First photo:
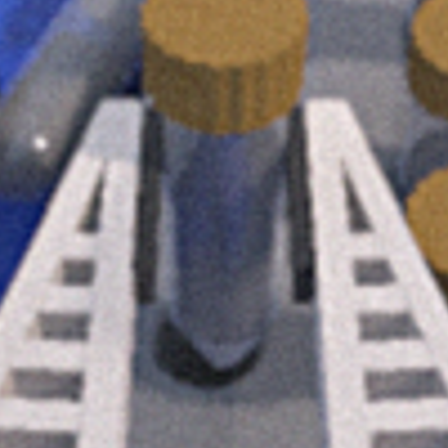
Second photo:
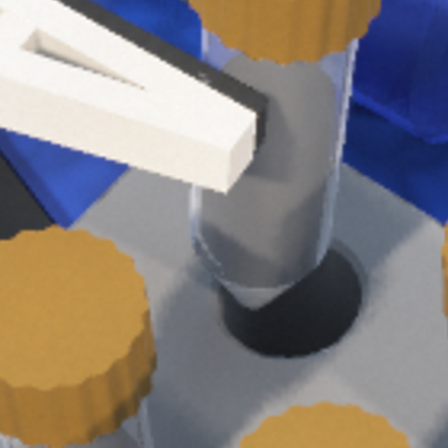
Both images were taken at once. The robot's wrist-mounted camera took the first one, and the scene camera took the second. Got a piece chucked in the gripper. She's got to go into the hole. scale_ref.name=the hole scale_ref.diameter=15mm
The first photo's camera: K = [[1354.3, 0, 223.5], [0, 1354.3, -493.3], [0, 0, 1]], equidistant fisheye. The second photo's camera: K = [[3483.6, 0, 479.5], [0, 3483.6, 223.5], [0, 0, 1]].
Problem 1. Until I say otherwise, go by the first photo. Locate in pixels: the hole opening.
(208, 340)
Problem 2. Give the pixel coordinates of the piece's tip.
(224, 358)
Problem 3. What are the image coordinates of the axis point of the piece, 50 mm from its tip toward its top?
(224, 110)
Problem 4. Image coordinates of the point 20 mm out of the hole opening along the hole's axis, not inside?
(210, 267)
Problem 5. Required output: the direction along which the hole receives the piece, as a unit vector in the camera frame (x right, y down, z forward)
[-0.02, 0.90, 0.43]
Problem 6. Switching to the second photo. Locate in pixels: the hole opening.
(289, 292)
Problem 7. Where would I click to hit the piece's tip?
(253, 293)
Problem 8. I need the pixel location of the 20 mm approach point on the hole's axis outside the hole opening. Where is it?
(279, 181)
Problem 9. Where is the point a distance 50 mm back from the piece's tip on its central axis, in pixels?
(281, 13)
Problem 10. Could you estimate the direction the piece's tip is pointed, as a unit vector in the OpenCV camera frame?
[-0.11, 0.53, 0.84]
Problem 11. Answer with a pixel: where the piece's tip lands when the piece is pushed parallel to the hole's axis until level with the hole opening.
(253, 295)
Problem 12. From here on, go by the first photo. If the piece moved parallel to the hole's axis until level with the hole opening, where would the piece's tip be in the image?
(224, 359)
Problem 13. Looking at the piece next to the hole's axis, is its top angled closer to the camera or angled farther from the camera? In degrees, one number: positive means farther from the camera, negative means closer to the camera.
7
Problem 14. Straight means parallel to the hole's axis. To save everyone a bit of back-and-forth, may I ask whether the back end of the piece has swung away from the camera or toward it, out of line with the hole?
Away
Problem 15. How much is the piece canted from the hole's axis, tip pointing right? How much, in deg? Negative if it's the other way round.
1
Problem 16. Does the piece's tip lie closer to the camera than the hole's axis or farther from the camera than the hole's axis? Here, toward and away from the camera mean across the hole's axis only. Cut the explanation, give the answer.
Closer
